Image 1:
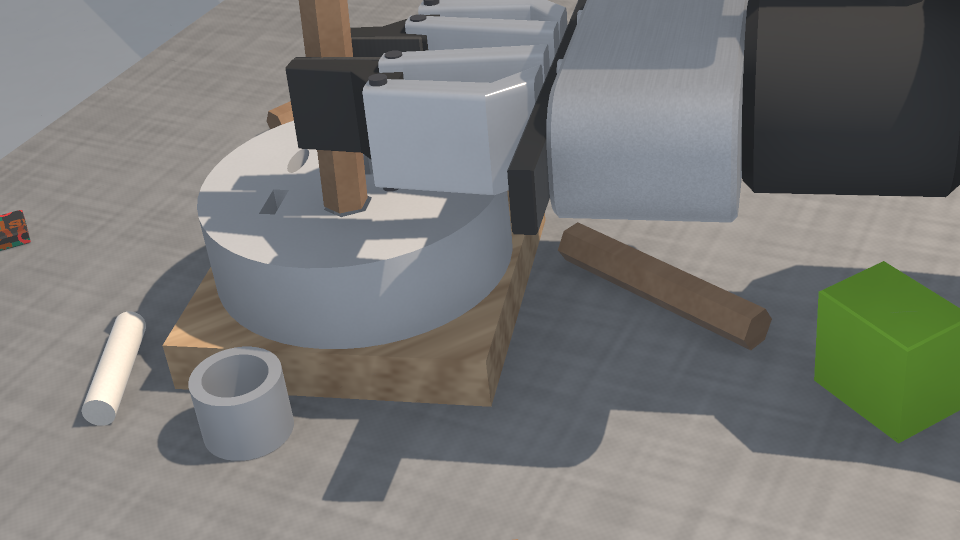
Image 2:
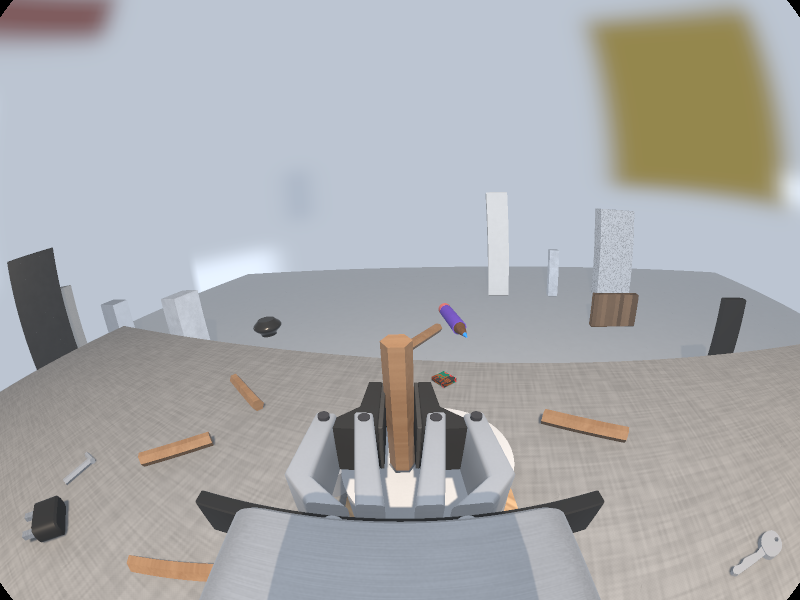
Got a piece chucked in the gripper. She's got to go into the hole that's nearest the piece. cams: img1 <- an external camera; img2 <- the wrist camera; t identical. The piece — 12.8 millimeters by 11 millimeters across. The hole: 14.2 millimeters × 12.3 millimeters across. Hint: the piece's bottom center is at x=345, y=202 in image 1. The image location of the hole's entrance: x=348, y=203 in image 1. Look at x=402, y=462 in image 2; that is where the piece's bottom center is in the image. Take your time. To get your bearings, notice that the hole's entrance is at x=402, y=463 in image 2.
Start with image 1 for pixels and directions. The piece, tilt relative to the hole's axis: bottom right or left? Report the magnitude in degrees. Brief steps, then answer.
Bottom at x=345, y=202
50 mm back along its center line: x=327, y=38
If it were straight, that would be at x=316, y=41
The difference has a component of 11.0 px right
At about 3.8 px/mm, that's 11.0 / 3.8 = 2.9 mm
Its tail end leans asin(2.9 / 50) = 3° that way, so its bottom points left
Answer: 3 deg left
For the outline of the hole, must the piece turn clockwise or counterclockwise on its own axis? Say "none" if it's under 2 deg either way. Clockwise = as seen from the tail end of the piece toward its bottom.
none
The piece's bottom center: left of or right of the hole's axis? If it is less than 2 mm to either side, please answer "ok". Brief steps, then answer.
Bottom at x=345, y=202, hole at x=348, y=203
Gap along the axis ≈ 0.5 mm
Pushed straight in, it lands at x=346, y=203
Its miss has a component of 1.9 px left
Scale that way ≈ 3.53 px/mm
Offset = 1.9 / 3.53 = 0.5 mm
Answer: ok
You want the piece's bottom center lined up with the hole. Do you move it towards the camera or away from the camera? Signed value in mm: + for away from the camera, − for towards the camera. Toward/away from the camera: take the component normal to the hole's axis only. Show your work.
Image 1: bottom at x=345, y=202, hole at x=348, y=203
Image 2: bottom at x=402, y=462, hole at x=402, y=463
Let g be the gap along the axis, d the offset away from image 1's camera, and s the offset to the right in image 1
s ≈ -0.5 mm
In image 1 it looks 0.6 mm out along the axis: 0.86 g + 0.52 d = 0.6
In image 2 it looks 0.0 mm across the axis (right is positive): 0.96 d + 0.3 s = 0.0
Solving: g = 0.6 mm, d = 0.2 mm
Answer: -0.2
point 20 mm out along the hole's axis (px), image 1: x=337, y=142
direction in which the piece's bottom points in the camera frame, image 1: [0.04, 0.84, 0.55]
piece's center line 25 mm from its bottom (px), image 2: x=400, y=429
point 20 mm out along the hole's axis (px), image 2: x=399, y=436
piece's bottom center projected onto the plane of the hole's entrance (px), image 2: x=402, y=463
